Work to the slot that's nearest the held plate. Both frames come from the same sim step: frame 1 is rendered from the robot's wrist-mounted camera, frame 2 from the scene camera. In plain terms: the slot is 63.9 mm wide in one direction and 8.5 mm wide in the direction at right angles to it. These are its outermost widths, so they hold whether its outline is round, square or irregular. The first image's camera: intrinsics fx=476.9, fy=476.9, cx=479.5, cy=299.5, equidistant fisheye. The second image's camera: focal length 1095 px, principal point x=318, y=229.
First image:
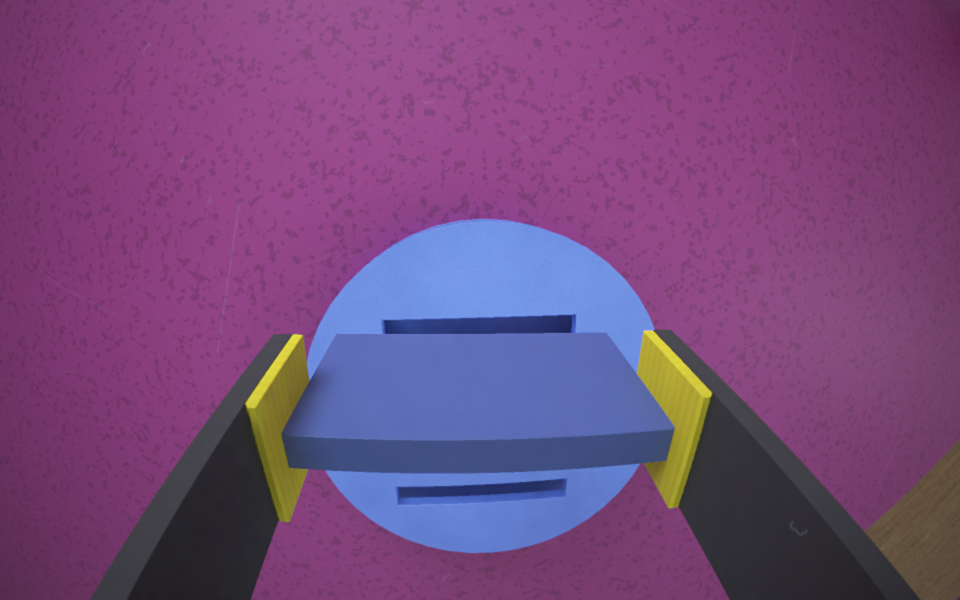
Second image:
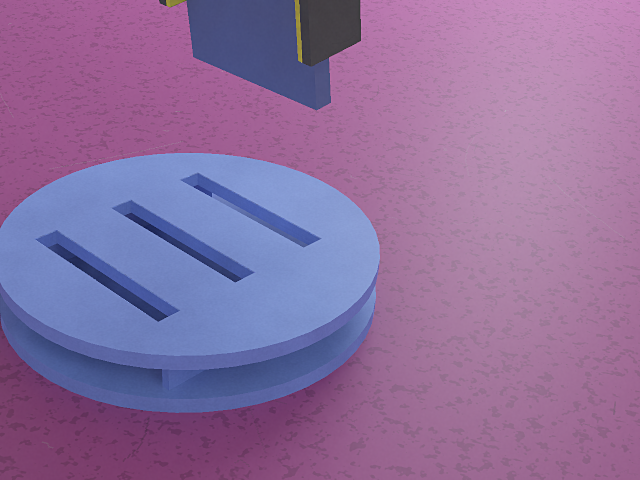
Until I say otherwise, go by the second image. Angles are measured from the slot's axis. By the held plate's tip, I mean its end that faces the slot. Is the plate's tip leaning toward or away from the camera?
It's leaning away from the camera.
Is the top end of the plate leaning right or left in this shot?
Left.
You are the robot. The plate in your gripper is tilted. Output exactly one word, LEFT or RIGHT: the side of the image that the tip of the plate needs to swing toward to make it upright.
LEFT
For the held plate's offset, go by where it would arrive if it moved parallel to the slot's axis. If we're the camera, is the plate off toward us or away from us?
away from us
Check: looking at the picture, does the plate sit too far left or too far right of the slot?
Too far right
